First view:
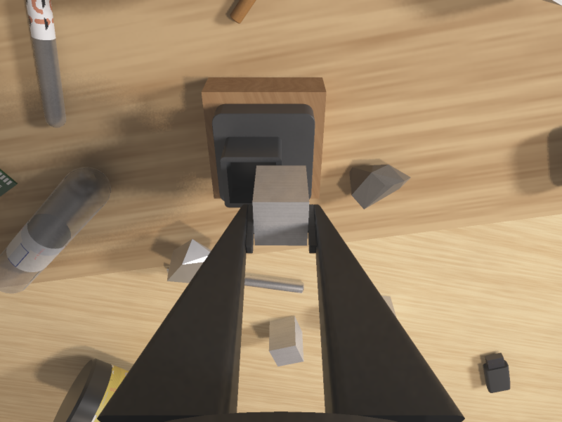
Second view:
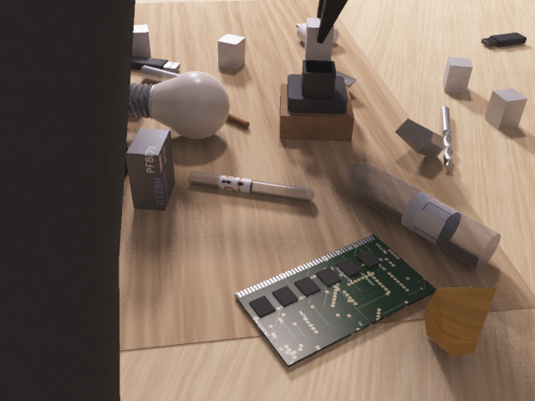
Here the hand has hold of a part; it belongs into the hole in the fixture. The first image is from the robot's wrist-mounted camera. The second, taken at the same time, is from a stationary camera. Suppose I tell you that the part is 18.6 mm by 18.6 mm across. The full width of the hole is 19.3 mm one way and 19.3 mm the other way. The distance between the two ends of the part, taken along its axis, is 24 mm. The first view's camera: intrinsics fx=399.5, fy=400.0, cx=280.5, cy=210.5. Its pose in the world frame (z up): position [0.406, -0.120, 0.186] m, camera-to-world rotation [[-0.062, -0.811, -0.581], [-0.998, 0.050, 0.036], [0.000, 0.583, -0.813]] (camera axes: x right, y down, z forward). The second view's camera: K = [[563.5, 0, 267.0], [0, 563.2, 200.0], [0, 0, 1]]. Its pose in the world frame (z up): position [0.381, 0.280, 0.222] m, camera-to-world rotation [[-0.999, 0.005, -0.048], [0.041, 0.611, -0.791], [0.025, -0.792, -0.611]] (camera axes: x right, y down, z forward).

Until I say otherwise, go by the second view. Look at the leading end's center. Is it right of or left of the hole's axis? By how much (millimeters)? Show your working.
Leading end at (317, 55), hole at (319, 66)
Gap along the axis ≈ 4.0 mm
Pushed straight in, it lands at (317, 60)
Its miss has a component of 2.8 px left
Scale that way ≈ 1.36 px/mm
Offset = 2.8 / 1.36 = 2.1 mm
Answer: 2.1 mm left
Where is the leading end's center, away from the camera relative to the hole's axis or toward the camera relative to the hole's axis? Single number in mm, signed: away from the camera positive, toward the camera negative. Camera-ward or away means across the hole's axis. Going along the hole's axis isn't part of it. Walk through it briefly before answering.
The second view: leading end at (317, 55), hole at (319, 66)
The first view: leading end at (281, 186), hole at (252, 183)
Let g be the gap along the axis, d the offset away from the second view's camera, and s the offset to the right in the second view
s ≈ -2.1 mm
In the second view it looks 8.4 mm out along the axis: 0.91 g + 0.41 d = 8.4
In the first view it looks 11.4 mm across the axis (right is positive): 1.0 d + 0.05 s = 11.4
Solving: g = 4.0 mm, d = 11.5 mm
Answer: 11.5
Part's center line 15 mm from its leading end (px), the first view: (281, 208)
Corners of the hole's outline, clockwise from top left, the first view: (226, 162), (276, 162), (276, 203), (229, 203)
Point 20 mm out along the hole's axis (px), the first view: (248, 212)
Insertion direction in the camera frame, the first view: [0.00, -0.58, 0.81]
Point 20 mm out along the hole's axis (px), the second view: (321, 40)
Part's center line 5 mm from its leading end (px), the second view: (318, 48)
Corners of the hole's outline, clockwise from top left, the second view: (305, 61), (331, 61), (333, 73), (306, 72)
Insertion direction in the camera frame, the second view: [-0.03, 0.79, 0.61]
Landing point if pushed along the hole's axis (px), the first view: (281, 181)
